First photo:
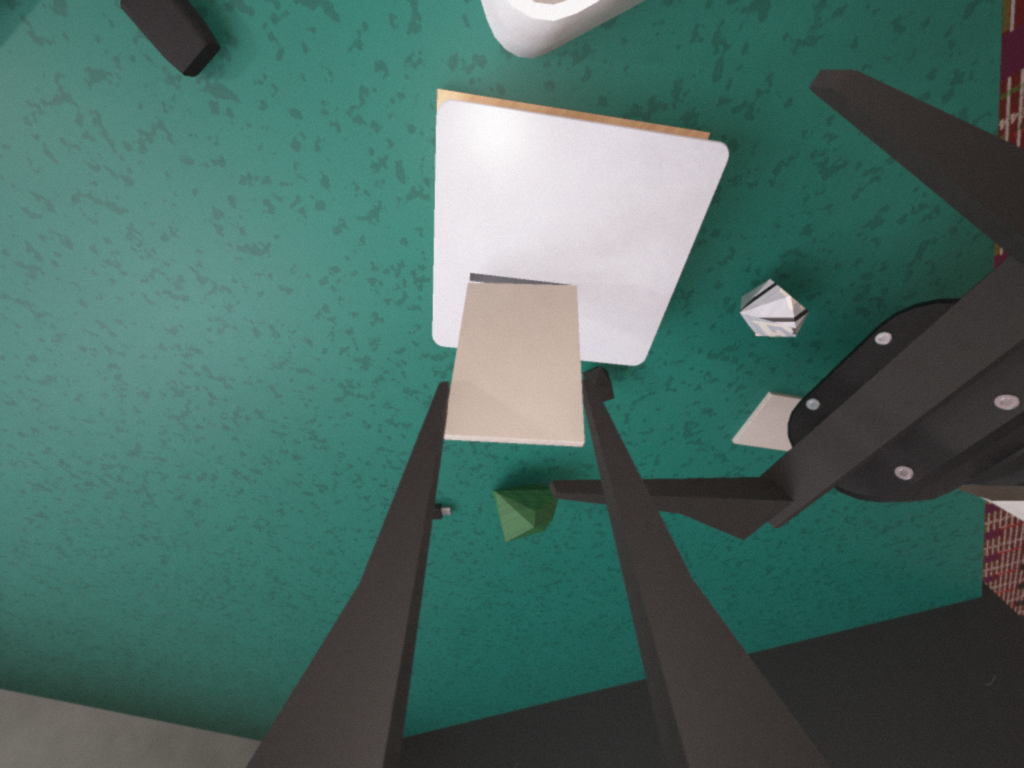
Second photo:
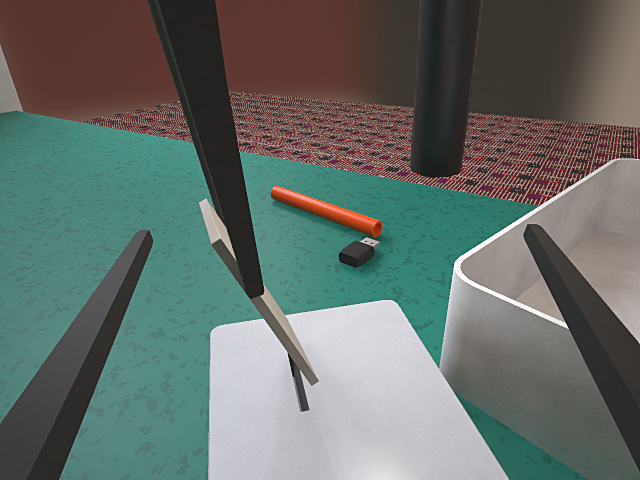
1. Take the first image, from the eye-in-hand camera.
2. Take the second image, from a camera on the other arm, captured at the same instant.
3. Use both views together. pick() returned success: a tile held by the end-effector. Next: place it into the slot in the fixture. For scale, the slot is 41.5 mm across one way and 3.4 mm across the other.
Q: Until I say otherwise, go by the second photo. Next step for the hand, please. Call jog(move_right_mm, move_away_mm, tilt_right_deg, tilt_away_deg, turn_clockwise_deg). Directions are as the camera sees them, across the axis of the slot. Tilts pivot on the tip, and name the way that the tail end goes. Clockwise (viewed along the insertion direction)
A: jog(-1.7, -0.7, 24, 1, 8)
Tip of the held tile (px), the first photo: (521, 286)
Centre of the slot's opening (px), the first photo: (520, 282)
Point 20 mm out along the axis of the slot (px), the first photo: (524, 302)
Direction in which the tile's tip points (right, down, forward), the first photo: [0.07, -0.86, 0.51]
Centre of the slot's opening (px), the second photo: (295, 369)
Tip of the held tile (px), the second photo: (298, 349)
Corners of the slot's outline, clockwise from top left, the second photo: (283, 335), (291, 334), (309, 410), (300, 412)
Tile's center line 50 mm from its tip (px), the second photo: (230, 251)
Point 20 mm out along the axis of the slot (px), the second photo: (292, 329)
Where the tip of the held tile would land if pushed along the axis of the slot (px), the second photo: (299, 367)
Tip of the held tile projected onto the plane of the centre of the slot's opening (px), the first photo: (520, 278)
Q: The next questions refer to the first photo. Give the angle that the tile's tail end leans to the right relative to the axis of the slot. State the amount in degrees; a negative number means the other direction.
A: -9.3
